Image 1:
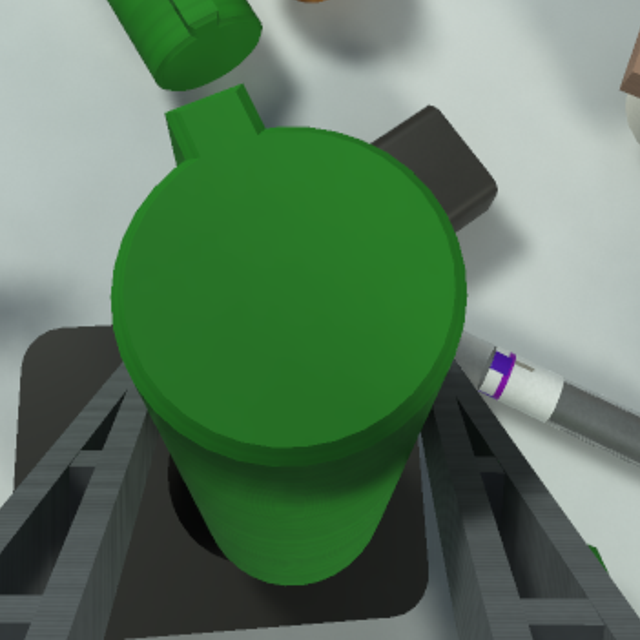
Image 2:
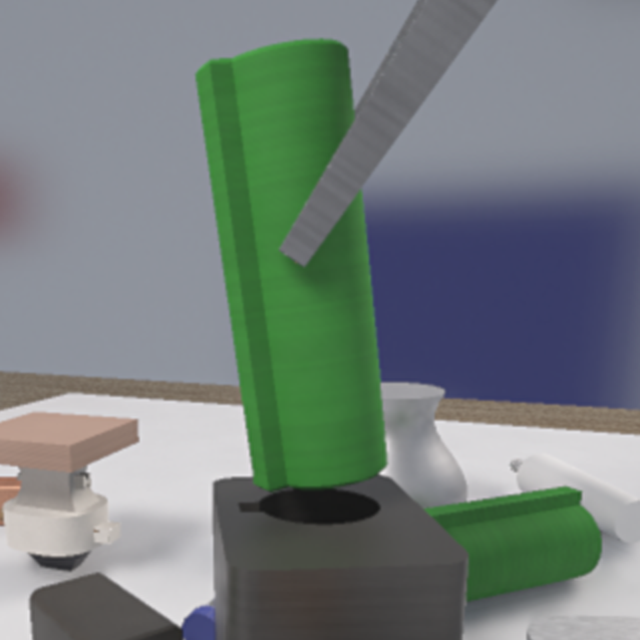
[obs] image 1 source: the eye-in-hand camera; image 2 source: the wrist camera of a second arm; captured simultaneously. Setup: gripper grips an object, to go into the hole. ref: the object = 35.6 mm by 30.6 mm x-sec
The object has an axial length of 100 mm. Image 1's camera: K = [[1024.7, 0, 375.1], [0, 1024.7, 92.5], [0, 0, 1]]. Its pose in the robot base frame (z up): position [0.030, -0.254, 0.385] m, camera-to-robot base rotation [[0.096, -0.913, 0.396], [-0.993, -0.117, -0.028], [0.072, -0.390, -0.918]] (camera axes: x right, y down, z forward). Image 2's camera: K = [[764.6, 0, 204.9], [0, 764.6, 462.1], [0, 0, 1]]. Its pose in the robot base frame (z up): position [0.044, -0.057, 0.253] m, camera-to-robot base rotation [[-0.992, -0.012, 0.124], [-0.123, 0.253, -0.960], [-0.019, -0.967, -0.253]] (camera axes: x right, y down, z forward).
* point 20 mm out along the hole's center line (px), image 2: [320, 428]
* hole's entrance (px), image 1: [257, 467]

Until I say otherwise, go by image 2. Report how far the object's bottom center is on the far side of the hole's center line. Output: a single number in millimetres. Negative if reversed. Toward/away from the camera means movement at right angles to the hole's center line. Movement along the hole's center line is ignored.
7

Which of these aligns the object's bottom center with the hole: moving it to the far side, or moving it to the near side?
near side
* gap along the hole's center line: 7 mm
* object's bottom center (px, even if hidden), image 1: [294, 486]
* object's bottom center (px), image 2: [329, 472]
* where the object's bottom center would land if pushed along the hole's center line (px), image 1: [294, 487]

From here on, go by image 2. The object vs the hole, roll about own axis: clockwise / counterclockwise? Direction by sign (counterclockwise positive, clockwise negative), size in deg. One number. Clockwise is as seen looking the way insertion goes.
22

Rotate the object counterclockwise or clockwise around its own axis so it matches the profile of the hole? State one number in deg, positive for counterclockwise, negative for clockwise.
-22
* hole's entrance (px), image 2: [318, 504]
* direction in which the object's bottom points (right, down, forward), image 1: [-0.06, 0.51, 0.86]

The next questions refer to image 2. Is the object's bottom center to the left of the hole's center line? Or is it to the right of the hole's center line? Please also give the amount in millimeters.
right, 2 mm
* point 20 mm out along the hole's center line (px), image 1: [252, 460]
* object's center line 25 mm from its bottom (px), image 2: [318, 378]
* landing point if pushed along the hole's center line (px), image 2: [328, 497]

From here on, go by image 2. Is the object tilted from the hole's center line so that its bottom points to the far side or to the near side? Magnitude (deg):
far side, 1 degree

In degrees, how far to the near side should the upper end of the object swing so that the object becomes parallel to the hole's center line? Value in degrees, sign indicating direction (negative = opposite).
-1
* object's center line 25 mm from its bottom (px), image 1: [294, 455]

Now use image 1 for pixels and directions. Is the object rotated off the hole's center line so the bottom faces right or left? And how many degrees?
0 degrees

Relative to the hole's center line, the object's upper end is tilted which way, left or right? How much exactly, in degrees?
0 degrees
